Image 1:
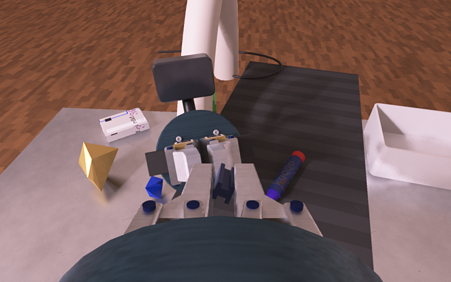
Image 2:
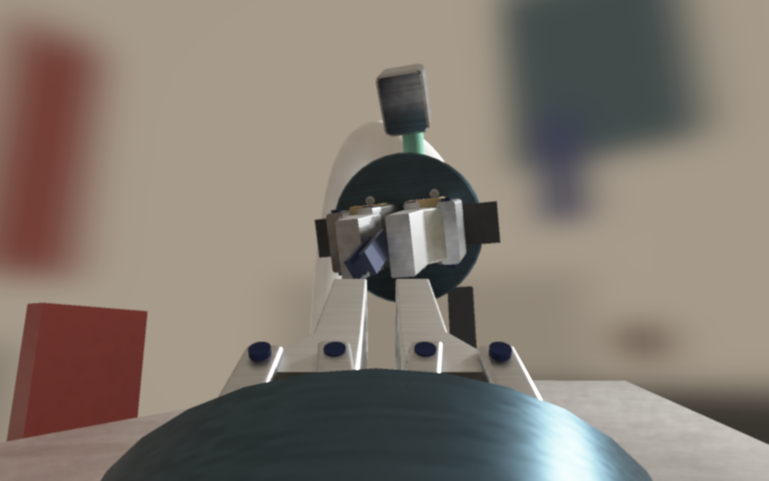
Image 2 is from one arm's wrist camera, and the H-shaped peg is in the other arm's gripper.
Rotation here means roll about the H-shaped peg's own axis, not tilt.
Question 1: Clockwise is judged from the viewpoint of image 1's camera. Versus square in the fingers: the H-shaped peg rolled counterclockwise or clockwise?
clockwise
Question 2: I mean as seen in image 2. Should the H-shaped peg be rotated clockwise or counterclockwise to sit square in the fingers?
clockwise
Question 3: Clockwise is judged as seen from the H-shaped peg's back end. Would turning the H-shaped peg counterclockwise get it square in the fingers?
yes
